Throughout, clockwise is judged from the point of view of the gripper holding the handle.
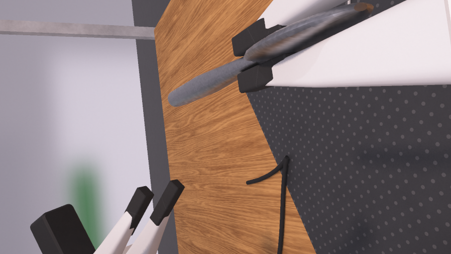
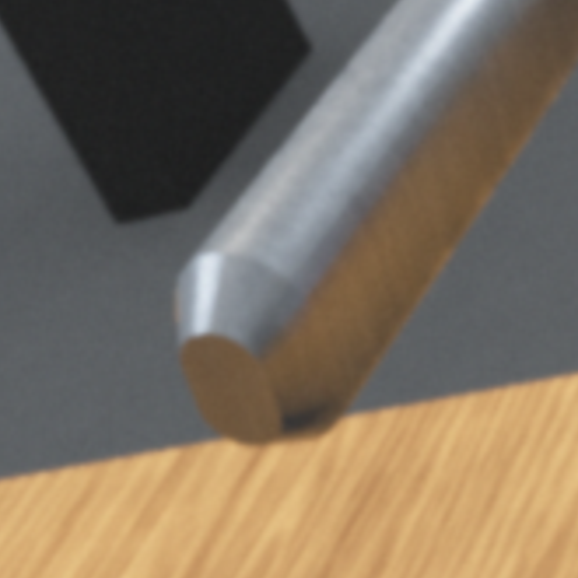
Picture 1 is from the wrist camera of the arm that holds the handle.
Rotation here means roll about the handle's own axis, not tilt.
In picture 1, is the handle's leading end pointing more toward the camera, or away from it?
Away
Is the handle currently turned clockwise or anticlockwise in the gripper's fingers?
Anticlockwise
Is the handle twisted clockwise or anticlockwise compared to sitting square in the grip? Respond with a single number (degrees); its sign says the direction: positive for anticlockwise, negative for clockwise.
8
